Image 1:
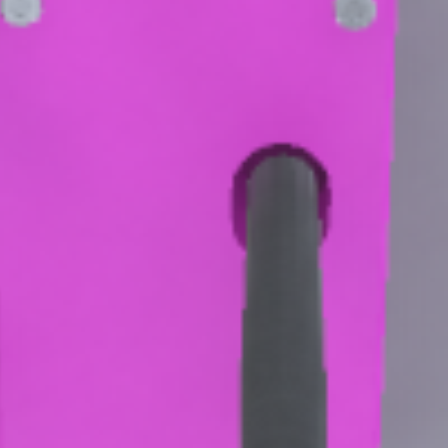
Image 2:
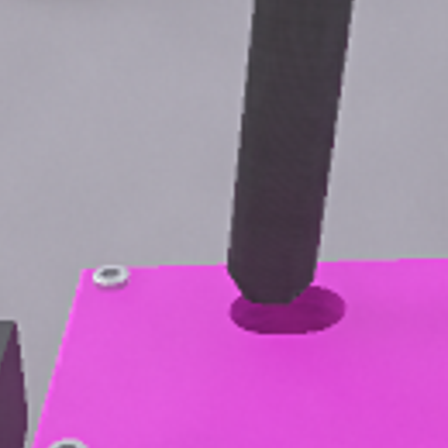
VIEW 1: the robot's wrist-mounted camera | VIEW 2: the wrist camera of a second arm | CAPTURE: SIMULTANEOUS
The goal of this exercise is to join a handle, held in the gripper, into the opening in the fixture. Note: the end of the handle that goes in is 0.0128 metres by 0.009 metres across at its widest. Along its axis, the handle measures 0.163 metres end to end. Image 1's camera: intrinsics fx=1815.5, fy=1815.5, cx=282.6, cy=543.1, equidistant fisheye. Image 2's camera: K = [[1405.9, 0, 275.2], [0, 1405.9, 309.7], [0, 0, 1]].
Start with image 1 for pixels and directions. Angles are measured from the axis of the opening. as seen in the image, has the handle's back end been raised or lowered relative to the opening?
it's been lowered.
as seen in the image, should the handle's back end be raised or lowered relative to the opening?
it should be raised.
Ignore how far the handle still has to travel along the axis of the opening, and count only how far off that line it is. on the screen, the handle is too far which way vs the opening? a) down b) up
b
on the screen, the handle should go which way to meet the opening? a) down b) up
a
